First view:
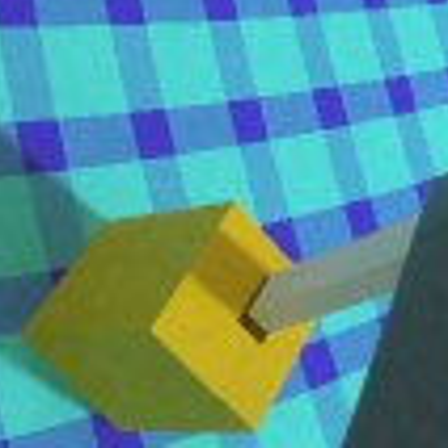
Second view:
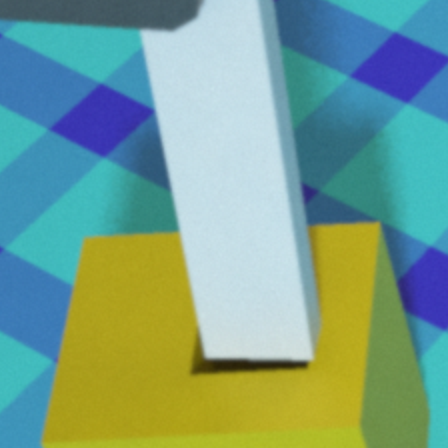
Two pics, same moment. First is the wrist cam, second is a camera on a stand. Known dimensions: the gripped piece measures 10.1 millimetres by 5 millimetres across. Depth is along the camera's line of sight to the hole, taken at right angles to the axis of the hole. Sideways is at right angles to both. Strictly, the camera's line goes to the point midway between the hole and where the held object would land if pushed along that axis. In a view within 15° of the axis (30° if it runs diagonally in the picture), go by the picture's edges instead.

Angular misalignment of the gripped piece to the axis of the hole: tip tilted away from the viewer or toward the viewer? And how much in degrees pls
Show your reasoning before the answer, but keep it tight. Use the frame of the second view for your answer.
If it were straight, the gripped piece would be seen about 40° from end-on
It's seen about 48° from end-on
Its back end leans 48 - 40 = 8° away from the viewer, so its tip points toward the viewer
=> Toward, 8°

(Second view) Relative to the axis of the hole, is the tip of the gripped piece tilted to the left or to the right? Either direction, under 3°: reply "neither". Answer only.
Left

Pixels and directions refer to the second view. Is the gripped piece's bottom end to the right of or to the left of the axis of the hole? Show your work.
Tip at (264, 340), hole at (252, 346)
Gap along the axis ≈ 0.9 mm
Pushed straight in, it lands at (265, 346)
Its miss has a component of 12.8 px to the right
Scale that way ≈ 10.74 px/mm
Offset = 12.8 / 10.74 = 1.2 mm
=> Right

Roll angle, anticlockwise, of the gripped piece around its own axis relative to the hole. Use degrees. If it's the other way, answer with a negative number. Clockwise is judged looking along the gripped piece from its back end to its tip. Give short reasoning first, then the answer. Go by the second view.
Across its tip, its midline runs from (210, 339) to (317, 341)
Matched to the hole, that would run from (210, 340) to (317, 340)
So it's rolled about 2° clockwise
=> -2

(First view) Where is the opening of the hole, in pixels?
(263, 308)

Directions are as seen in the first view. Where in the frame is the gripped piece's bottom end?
(271, 303)

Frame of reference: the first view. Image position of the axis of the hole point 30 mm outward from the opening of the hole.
(413, 289)

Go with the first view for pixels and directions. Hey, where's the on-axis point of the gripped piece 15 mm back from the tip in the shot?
(335, 280)

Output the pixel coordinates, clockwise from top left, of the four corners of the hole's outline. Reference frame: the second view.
(197, 324), (313, 318), (307, 368), (189, 374)

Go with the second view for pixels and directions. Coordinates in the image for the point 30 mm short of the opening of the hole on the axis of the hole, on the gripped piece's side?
(175, 131)

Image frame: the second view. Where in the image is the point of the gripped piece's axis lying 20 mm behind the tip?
(235, 177)

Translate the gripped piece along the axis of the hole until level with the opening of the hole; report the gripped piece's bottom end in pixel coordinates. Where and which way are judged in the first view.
(267, 303)

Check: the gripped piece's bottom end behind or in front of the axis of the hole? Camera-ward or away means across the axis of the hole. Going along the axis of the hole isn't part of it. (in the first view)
Behind

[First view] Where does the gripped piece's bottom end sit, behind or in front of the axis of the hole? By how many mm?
Behind, 1.0 mm
